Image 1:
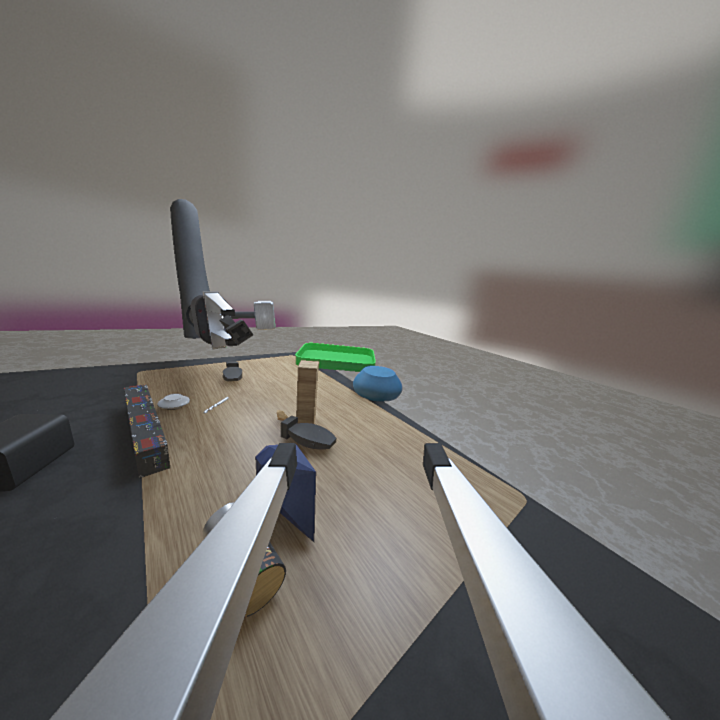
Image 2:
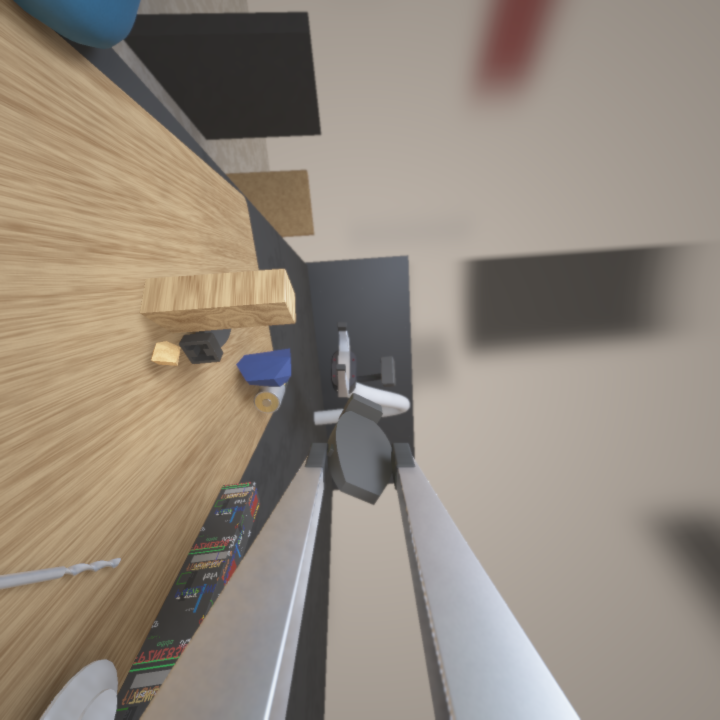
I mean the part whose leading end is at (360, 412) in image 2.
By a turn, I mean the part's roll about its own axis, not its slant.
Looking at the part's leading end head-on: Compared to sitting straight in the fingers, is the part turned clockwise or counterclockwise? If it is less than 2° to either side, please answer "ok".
counterclockwise
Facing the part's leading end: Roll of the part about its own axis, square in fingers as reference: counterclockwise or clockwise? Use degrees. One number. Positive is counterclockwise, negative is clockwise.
27
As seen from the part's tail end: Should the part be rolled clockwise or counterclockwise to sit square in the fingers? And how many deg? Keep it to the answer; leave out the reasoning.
27° counterclockwise
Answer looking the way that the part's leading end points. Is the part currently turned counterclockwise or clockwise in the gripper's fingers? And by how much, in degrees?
27° clockwise
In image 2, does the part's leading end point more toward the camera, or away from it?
away
